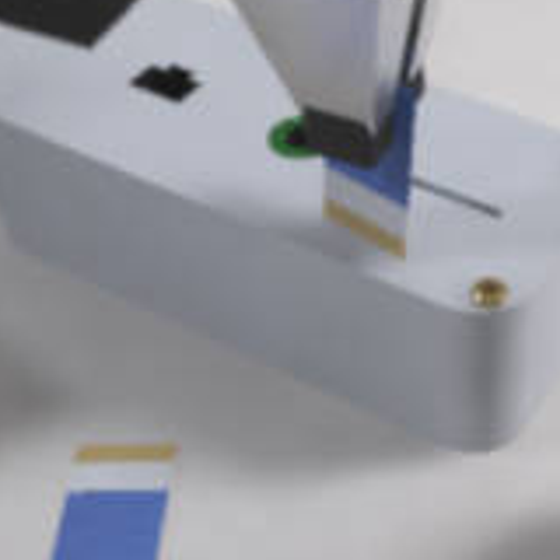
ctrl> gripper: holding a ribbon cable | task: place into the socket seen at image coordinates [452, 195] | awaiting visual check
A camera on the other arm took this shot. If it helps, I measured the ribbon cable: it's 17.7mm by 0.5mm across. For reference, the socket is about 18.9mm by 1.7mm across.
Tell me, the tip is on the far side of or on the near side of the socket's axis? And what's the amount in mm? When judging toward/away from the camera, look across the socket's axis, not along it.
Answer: near side, 10.4 mm

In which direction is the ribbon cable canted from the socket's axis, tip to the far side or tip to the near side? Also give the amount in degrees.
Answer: near side, 6.3 degrees

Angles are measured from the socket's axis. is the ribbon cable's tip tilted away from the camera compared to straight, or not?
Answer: no

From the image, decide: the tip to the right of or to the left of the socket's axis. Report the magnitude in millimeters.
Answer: left, 15.2 mm

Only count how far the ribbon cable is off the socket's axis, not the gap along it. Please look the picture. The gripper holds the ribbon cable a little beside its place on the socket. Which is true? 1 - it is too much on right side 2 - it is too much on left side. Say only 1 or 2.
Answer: 2

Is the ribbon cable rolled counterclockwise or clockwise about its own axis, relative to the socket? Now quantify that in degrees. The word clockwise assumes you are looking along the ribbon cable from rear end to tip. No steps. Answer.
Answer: clockwise, 8.1 degrees

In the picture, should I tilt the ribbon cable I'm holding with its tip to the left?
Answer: No

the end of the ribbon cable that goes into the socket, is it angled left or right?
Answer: left

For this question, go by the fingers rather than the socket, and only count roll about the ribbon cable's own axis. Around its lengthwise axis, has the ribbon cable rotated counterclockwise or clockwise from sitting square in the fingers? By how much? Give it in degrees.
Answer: clockwise, 16.5 degrees

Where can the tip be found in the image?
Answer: (364, 237)

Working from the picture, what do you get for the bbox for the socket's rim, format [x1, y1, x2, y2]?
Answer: [403, 174, 502, 217]

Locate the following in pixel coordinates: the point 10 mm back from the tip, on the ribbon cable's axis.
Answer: (365, 186)

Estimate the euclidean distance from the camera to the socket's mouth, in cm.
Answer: 19.9 cm

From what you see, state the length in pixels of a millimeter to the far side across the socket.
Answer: 3.8

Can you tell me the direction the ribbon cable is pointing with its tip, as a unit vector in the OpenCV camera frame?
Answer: [-0.11, 0.72, 0.68]

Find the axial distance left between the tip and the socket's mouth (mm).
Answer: 0.6 mm

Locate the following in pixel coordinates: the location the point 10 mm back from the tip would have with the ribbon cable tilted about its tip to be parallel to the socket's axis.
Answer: (360, 190)

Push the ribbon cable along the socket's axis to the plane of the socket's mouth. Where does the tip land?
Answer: (364, 239)

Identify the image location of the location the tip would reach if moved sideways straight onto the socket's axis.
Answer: (452, 193)

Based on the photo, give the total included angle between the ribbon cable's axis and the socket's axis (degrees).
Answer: 8.3 degrees

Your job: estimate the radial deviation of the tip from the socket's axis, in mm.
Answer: 18.4 mm
